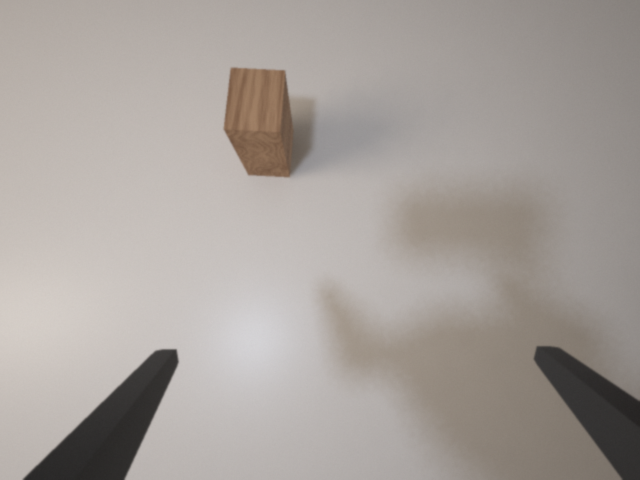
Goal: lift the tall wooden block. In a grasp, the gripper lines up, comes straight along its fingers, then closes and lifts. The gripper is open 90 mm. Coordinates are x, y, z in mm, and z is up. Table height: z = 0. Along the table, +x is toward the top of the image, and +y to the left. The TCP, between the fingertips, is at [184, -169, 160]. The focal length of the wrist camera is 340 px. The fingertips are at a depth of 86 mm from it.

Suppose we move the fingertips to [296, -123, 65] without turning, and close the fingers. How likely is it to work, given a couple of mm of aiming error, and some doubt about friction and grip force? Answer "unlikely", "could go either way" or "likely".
likely

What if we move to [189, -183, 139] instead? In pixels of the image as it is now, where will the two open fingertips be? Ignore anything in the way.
[252, 328] and [536, 326]

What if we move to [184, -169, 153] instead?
[188, 353] and [517, 351]

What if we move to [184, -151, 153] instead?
[121, 351] and [452, 348]

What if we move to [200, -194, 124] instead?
[289, 296] and [535, 295]

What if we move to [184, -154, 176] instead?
[74, 367] and [512, 363]

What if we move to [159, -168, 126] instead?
[211, 418] and [478, 416]

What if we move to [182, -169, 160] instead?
[177, 366] and [536, 363]

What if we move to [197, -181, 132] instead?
[251, 302] and [514, 301]
